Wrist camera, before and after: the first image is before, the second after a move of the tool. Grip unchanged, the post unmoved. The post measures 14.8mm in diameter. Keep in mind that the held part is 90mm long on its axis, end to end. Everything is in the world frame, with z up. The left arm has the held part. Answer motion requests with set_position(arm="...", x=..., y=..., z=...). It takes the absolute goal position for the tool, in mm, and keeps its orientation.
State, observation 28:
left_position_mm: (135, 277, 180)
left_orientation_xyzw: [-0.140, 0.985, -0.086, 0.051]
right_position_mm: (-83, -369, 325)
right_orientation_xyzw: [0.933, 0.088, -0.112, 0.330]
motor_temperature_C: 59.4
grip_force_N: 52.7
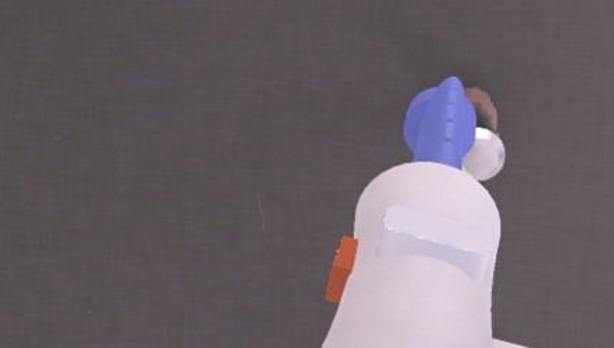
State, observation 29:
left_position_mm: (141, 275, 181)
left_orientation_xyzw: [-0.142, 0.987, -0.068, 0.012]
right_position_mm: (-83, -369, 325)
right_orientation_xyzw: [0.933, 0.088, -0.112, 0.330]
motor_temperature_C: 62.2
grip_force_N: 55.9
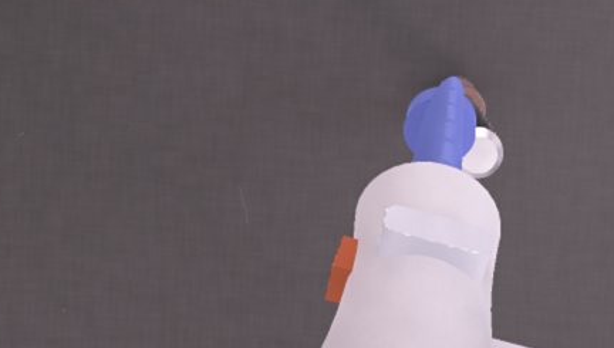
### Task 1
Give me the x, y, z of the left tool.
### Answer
(141, 275, 181)
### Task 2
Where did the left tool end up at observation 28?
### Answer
(135, 277, 180)
